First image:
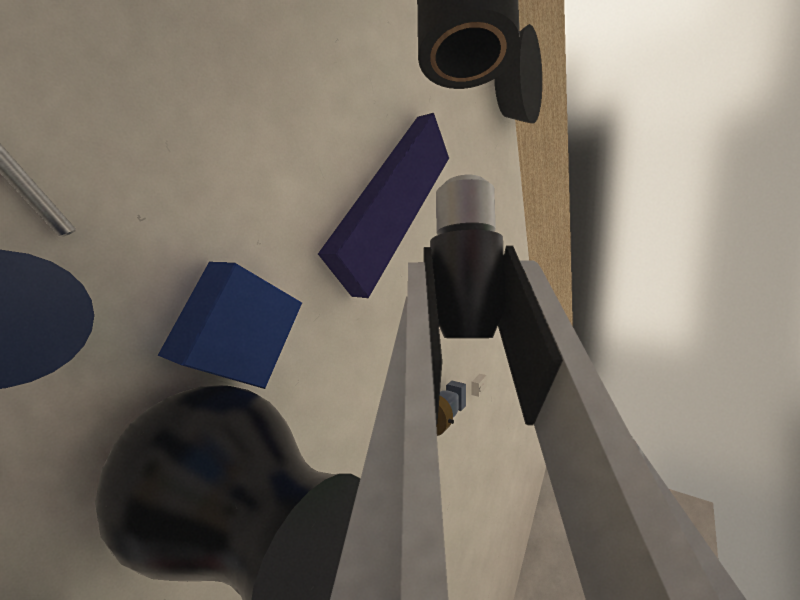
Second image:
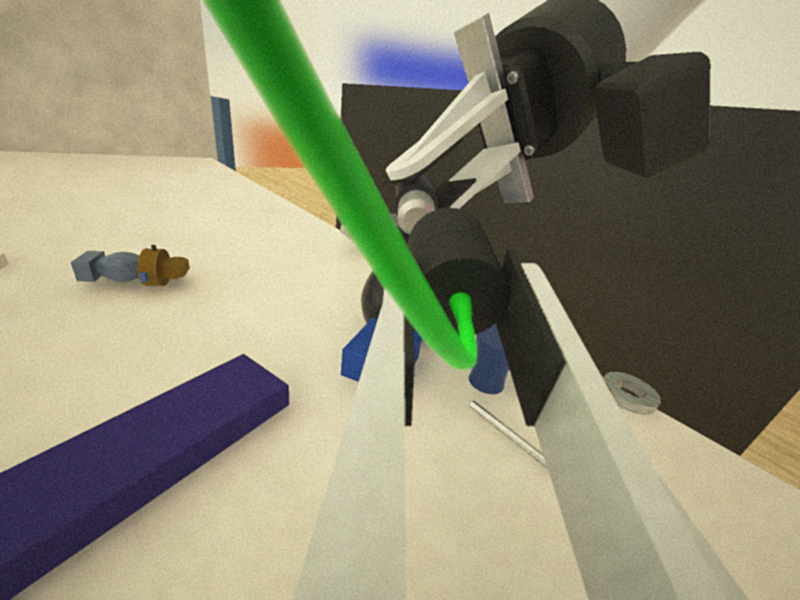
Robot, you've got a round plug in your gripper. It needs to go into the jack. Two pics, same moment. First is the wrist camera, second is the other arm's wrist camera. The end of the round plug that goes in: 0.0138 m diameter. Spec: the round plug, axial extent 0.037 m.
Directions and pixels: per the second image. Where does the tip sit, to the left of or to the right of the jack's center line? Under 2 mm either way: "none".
left
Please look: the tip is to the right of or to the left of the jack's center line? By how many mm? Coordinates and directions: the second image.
left, 7.9 mm
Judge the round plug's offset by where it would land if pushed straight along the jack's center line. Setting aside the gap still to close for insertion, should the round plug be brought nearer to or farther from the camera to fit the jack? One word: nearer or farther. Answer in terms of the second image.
nearer
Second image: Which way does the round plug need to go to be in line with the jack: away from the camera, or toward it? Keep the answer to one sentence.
It needs to go toward the camera.
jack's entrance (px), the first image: (467, 54)
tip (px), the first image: (464, 183)
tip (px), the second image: (416, 220)
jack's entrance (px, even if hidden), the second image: (446, 244)
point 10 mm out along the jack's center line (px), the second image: (442, 230)
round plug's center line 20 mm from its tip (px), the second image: (415, 200)
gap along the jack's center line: 26.3 mm
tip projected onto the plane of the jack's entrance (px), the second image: (420, 255)
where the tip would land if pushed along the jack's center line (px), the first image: (461, 80)
